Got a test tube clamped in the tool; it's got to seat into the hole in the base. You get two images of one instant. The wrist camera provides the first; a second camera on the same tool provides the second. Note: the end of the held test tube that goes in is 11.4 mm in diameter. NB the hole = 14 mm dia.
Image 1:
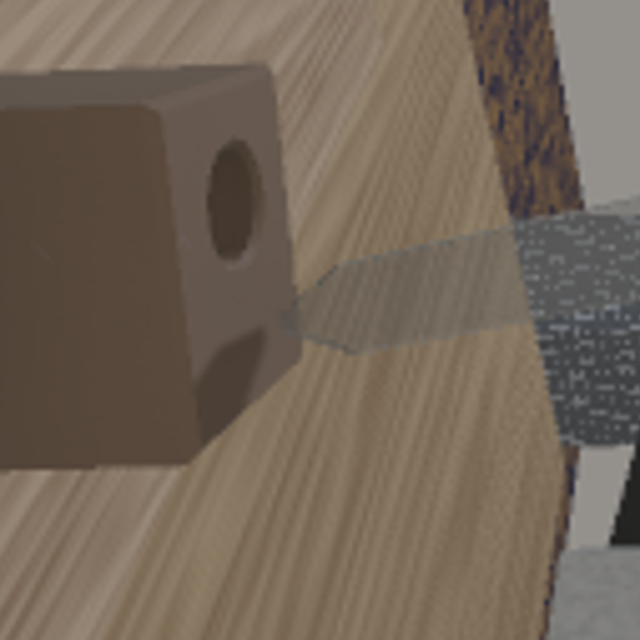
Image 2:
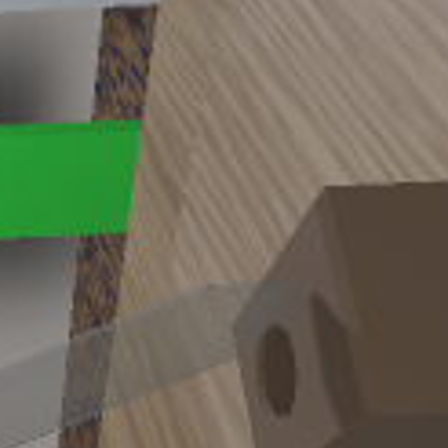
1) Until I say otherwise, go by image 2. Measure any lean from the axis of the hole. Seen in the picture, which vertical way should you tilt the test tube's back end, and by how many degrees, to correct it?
Up, 20.6°
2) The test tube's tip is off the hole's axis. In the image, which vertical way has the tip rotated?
Up
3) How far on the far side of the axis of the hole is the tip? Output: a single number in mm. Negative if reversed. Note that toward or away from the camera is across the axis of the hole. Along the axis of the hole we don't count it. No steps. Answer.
-12.5
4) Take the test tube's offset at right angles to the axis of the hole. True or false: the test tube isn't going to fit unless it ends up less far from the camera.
False
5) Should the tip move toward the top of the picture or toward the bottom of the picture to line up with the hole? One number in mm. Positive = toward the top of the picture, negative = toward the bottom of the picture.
-11.8
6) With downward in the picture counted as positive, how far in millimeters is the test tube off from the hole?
-11.8 mm
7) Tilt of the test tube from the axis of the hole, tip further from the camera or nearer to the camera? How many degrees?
5.6° nearer
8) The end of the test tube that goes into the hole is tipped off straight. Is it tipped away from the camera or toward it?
toward
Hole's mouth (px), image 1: (237, 204)
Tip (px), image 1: (286, 322)
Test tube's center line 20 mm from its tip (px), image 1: (419, 294)
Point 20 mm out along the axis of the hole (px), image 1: (404, 198)
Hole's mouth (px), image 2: (275, 373)
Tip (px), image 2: (291, 291)
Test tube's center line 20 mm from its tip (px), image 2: (155, 347)
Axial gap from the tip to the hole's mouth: 2.3 mm
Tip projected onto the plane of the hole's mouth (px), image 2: (308, 291)
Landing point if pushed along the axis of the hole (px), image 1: (268, 322)
